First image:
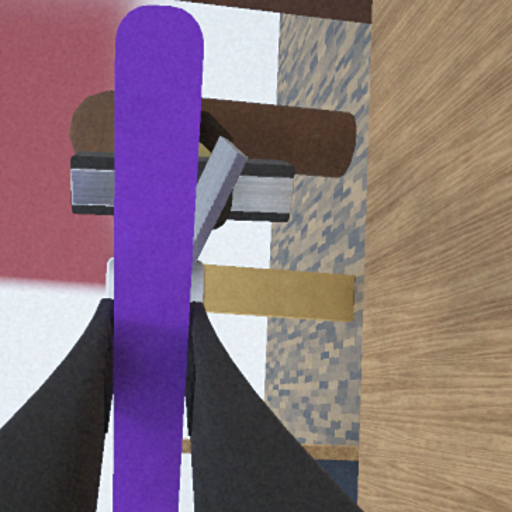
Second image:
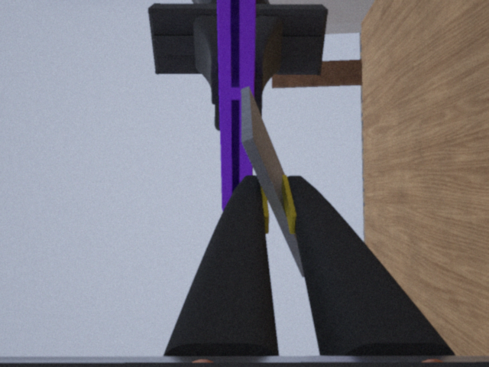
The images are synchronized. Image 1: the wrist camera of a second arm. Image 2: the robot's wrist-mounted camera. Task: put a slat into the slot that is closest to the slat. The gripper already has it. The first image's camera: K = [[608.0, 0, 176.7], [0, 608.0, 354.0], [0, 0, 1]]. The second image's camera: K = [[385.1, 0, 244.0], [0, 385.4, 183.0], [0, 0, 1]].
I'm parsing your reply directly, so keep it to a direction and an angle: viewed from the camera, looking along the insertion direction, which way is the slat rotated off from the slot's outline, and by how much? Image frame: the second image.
counterclockwise 23°
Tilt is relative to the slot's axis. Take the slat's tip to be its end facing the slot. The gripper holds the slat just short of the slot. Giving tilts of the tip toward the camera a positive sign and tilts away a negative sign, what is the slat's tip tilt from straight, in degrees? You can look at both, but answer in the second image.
+2°
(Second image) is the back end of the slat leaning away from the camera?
yes
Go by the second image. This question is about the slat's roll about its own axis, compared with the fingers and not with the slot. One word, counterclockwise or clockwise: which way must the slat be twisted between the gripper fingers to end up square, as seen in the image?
clockwise
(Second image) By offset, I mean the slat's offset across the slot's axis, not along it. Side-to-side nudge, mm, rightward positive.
-16.4 mm
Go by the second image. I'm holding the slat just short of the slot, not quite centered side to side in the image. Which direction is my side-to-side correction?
Leftward.
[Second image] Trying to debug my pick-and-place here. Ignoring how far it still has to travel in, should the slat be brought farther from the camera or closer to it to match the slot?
Farther
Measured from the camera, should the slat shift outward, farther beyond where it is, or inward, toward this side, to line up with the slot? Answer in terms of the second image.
Outward
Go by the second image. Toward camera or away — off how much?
14.1 mm toward the camera.
